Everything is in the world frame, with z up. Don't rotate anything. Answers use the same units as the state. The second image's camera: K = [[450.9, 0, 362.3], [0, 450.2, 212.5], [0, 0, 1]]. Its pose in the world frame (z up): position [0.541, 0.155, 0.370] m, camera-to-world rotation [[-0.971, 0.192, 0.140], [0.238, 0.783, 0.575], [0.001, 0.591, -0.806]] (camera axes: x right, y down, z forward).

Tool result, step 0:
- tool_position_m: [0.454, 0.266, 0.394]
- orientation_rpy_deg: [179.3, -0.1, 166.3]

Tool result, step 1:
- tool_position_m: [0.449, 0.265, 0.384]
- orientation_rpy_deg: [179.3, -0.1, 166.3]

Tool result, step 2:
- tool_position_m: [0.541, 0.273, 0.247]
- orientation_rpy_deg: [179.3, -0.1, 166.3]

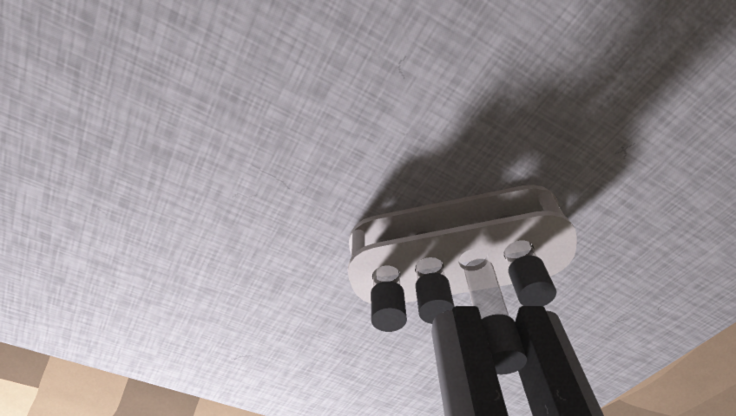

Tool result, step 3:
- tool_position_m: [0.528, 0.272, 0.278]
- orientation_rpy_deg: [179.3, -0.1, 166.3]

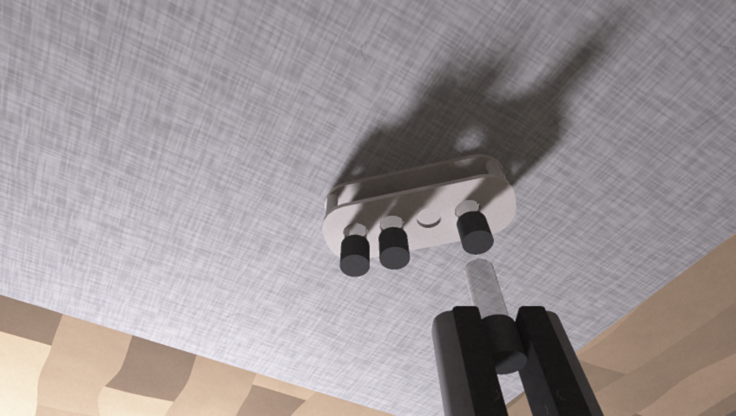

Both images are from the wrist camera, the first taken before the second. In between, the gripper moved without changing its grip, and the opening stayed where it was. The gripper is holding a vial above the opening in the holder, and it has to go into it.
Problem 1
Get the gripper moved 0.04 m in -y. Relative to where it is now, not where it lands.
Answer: [0.000, -0.040, 0.000]
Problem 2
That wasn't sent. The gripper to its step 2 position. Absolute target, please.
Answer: [0.541, 0.273, 0.247]
